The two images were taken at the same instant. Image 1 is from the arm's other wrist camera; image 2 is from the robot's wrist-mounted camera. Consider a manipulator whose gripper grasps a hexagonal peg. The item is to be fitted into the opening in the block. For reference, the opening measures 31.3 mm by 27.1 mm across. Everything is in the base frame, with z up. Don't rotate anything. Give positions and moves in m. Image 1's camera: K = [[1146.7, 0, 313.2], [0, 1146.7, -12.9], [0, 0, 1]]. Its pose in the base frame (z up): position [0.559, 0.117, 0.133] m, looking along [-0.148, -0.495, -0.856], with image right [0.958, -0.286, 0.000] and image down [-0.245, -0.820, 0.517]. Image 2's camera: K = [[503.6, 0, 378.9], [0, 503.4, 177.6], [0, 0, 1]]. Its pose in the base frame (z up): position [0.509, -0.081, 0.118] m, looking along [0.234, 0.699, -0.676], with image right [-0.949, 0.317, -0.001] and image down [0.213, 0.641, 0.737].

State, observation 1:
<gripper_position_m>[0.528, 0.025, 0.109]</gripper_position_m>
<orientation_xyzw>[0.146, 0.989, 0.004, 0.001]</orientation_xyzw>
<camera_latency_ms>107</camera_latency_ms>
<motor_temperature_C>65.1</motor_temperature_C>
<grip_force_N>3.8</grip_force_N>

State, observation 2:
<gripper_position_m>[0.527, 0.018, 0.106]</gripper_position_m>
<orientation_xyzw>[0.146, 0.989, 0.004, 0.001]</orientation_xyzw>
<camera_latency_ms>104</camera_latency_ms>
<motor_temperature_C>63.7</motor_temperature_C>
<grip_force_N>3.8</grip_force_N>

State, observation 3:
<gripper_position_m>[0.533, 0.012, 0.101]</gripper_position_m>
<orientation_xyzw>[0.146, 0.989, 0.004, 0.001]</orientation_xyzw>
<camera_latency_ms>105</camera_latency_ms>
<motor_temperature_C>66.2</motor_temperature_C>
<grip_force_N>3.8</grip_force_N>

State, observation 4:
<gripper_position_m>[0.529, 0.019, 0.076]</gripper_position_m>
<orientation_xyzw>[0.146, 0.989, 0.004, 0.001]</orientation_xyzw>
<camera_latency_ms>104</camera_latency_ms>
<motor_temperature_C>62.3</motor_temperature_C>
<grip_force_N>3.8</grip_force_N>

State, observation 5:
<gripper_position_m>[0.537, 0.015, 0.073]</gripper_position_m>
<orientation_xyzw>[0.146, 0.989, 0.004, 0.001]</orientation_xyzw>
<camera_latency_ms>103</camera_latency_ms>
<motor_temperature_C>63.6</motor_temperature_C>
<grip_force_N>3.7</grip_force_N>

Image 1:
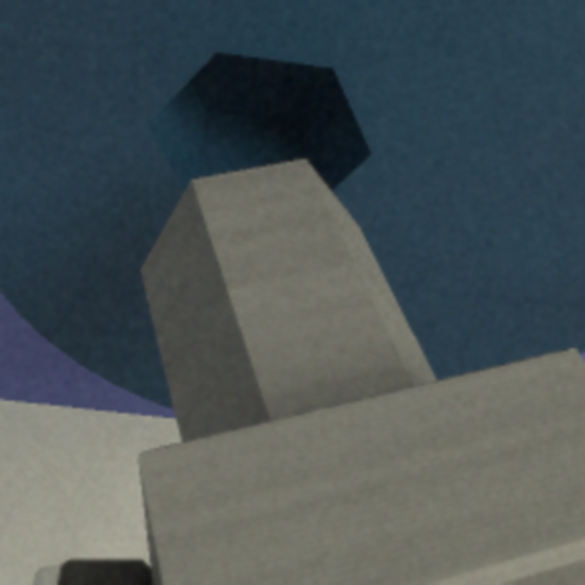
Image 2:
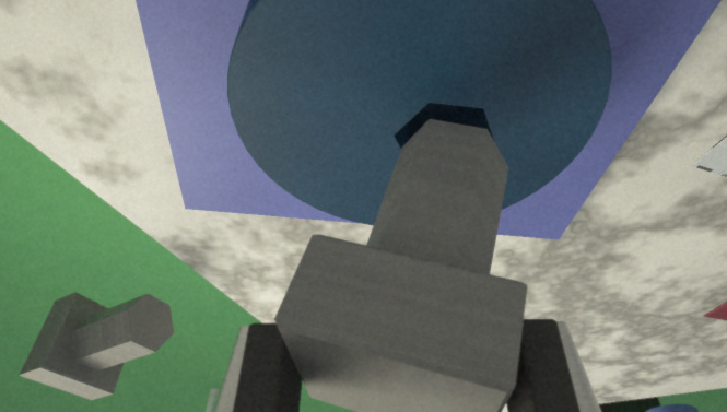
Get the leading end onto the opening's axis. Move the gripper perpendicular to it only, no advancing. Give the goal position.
[0.540, 0.021, 0.073]

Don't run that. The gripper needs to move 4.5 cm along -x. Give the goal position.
[0.492, 0.015, 0.073]

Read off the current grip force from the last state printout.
3.7 N

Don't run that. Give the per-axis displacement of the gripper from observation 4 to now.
[0.008, -0.004, -0.003]
